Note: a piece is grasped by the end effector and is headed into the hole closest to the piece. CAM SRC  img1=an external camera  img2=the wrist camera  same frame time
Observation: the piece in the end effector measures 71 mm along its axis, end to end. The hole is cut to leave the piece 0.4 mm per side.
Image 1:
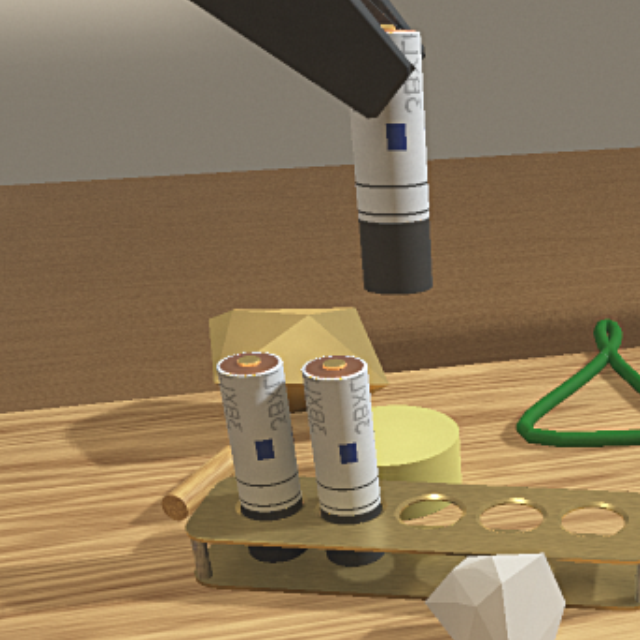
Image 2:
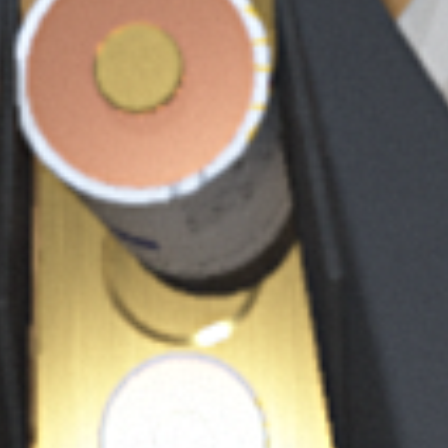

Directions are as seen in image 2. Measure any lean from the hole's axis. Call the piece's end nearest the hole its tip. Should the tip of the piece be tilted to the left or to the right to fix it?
The tip should be tilted to the left.

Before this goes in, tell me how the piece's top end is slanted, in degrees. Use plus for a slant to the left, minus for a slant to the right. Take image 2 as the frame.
+5°

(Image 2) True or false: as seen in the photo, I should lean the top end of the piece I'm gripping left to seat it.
False

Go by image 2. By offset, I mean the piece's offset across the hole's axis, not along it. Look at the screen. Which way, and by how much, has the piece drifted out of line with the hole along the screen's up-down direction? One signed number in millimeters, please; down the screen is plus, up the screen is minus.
+4.2 mm

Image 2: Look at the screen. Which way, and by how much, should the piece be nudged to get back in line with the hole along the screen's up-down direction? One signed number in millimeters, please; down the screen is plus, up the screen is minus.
-4.2 mm

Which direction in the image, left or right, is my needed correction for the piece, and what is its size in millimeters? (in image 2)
Left, 3.4 mm

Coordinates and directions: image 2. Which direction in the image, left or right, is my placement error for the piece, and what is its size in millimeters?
Right, 3.4 mm

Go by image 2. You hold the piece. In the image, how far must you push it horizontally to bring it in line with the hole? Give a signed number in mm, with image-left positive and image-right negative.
+3.4 mm
